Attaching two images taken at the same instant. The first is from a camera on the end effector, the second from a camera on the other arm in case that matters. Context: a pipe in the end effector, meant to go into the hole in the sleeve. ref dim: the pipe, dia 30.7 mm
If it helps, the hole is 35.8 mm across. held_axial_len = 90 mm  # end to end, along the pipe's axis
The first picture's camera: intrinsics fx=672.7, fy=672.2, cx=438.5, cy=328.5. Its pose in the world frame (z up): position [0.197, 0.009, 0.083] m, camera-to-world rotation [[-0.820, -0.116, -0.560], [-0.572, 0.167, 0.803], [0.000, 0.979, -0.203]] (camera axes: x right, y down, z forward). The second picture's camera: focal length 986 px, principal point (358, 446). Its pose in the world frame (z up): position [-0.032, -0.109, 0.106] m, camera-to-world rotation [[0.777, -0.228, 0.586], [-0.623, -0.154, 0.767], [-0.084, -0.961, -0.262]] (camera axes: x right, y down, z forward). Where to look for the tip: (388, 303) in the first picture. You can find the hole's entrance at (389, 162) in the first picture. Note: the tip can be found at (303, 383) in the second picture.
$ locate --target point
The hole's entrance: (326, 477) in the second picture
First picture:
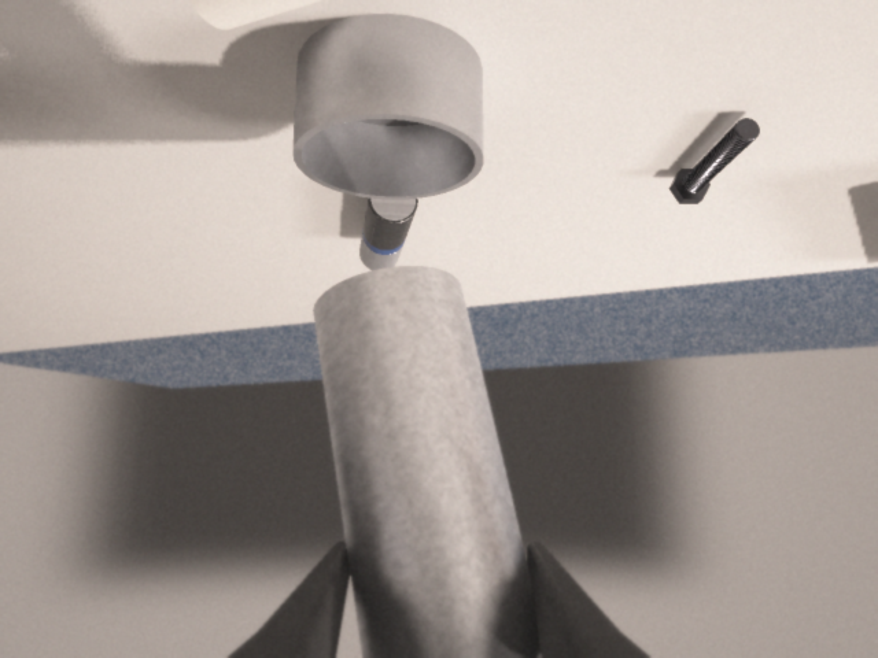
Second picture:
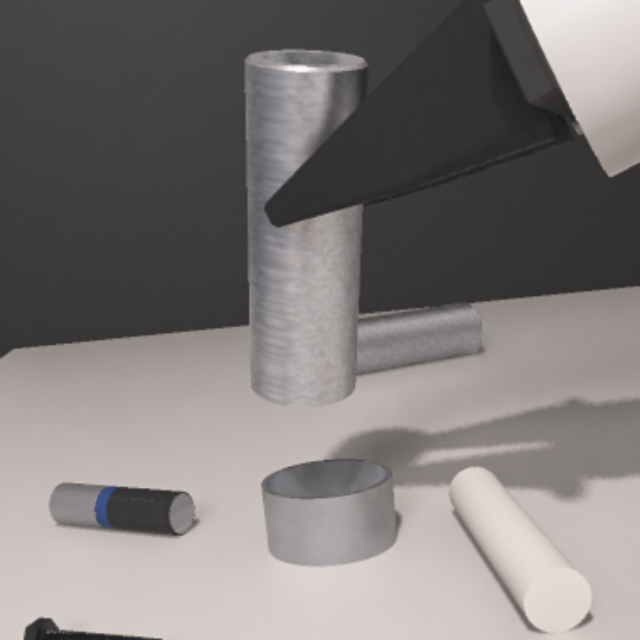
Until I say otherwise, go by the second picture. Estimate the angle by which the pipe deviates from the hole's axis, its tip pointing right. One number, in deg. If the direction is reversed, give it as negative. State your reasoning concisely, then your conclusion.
Tip at (303, 383)
50 mm back along its center line: (305, 215)
If it were straight, that would be at (285, 208)
The difference has a component of 18.7 px right
At about 3.65 px/mm, that's 18.7 / 3.65 = 5.1 mm
Its tail end leans asin(5.1 / 50) = 6° that way, so its tip points left
Answer: -6

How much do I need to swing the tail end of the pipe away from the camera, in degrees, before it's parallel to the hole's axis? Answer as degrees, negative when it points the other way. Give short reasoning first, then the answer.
If it were straight, the pipe would be seen about 79° from end-on
It's seen about 64° from end-on
Its tail end leans 79 - 64 = 15° closer to the camera, so its tip points farther from the camera
Answer: 15

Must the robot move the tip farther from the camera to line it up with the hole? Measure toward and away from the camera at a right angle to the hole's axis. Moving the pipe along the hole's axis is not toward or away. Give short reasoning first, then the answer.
The second picture: tip at (303, 383), hole at (326, 477)
The first picture: tip at (388, 303), hole at (389, 162)
Let g be the gap along the axis, d the offset away from the second picture's camera, and s the offset to the right in the second picture
s ≈ -4.1 mm
In the second picture it looks 28.2 mm out along the axis: 0.96 g + 0.29 d = 28.2
In the first picture it looks 0.3 mm across the axis (right is positive): -0.91 d - 0.42 s = 0.3
Solving: g = 28.9 mm, d = 1.6 mm
Answer: no

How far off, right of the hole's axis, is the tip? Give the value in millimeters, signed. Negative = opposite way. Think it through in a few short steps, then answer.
Tip at (303, 383), hole at (326, 477)
Gap along the axis ≈ 29.0 mm
Pushed straight in, it lands at (312, 477)
Its miss has a component of 13.7 px left
Scale that way ≈ 3.34 px/mm
Offset = 13.7 / 3.34 = 4.1 mm
Answer: -4.1

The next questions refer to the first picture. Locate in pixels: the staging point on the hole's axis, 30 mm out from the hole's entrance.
(387, 302)

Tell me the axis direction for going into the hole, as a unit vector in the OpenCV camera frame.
[0.00, -0.98, 0.20]

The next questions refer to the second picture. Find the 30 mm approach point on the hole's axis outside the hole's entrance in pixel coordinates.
(317, 379)

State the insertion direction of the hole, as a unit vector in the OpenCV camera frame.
[0.08, 0.96, 0.26]

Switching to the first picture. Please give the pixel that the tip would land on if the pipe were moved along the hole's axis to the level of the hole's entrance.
(390, 171)
